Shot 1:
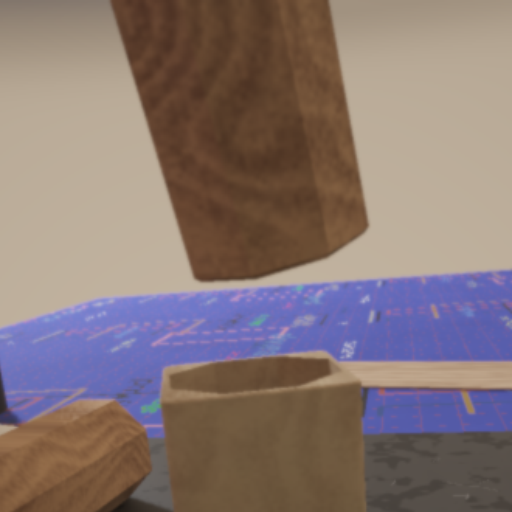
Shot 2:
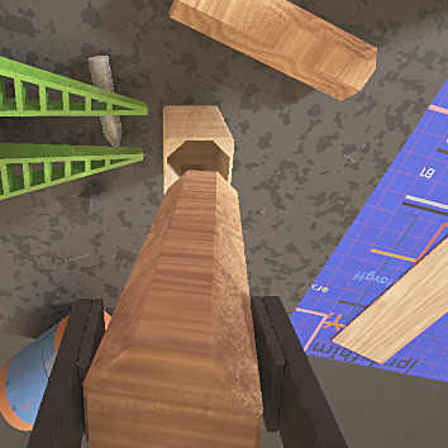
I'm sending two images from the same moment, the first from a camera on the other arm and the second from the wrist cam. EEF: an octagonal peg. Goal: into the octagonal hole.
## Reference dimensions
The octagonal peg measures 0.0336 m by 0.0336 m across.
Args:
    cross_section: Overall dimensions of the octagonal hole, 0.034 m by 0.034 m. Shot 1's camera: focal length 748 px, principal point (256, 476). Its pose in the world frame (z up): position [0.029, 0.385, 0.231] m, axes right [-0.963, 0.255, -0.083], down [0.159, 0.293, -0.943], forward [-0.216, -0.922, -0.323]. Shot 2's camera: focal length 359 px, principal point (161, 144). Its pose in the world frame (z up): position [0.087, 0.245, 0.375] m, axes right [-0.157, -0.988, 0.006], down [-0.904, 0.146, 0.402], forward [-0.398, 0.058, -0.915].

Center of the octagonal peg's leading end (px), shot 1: (276, 251)
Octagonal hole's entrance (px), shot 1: (252, 372)
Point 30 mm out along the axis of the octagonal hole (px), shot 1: (239, 216)
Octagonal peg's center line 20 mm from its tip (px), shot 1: (250, 141)
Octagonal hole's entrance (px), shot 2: (198, 169)
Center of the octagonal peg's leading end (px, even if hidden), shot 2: (201, 202)
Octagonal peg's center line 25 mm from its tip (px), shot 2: (198, 224)
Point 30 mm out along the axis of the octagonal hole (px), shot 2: (204, 199)
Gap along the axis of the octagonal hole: 23.1 mm
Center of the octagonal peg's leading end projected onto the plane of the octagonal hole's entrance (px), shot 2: (197, 179)
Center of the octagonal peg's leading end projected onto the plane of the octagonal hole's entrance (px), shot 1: (285, 369)

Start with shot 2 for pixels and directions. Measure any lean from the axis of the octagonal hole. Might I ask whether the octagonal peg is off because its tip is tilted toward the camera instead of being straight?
No

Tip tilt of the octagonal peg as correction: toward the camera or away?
As correction, the tip should be tilted 13° toward the camera.

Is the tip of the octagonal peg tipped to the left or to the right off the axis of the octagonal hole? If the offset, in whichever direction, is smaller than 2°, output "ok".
Right

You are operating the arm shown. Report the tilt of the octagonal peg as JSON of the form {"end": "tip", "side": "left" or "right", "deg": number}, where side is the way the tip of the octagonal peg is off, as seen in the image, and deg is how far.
{"end": "tip", "side": "right", "deg": 7}

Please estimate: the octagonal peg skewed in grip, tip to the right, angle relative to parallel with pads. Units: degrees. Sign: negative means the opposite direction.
+9

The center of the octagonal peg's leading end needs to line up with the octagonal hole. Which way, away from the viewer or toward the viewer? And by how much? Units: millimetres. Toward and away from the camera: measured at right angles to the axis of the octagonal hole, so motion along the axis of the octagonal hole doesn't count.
6.4 mm toward

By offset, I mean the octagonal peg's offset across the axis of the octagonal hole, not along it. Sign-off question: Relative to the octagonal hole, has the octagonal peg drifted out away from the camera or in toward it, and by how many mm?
Out away from the camera, 6.4 mm
